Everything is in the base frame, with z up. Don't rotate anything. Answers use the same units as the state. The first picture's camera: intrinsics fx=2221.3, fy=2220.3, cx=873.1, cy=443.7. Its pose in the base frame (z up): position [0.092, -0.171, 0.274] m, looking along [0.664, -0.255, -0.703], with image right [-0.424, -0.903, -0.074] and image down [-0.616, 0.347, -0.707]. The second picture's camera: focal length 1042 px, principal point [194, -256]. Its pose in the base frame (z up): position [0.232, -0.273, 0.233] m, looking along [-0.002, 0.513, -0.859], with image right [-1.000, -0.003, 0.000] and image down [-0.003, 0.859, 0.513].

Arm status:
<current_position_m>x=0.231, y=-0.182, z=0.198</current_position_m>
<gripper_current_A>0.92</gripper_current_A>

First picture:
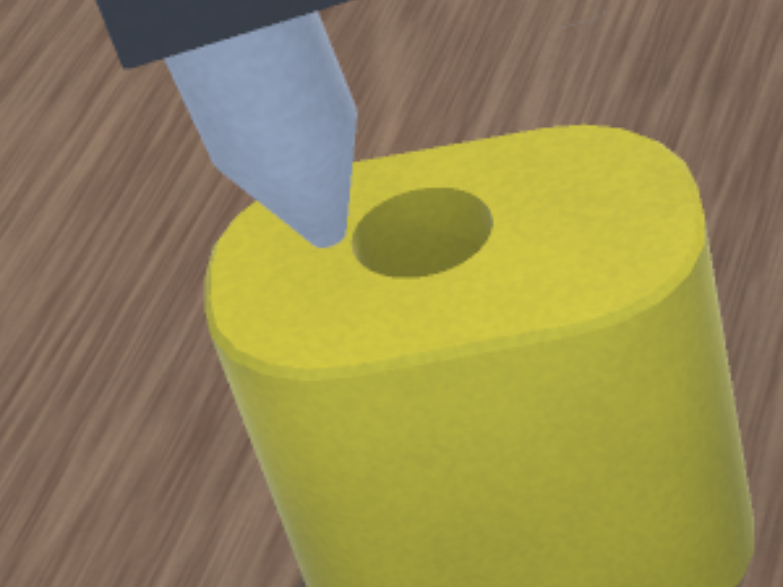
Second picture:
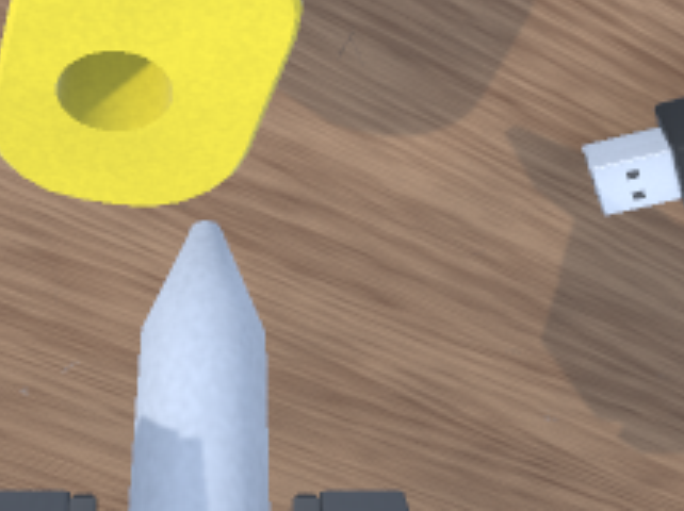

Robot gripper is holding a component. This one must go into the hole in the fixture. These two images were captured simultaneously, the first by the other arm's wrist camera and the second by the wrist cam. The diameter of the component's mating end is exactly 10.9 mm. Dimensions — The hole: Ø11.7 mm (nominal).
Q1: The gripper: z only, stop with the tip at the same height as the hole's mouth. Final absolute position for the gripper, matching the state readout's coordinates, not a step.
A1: x=0.231, y=-0.182, z=0.189

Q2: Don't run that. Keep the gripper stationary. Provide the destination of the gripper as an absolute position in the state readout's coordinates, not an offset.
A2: x=0.231, y=-0.182, z=0.198
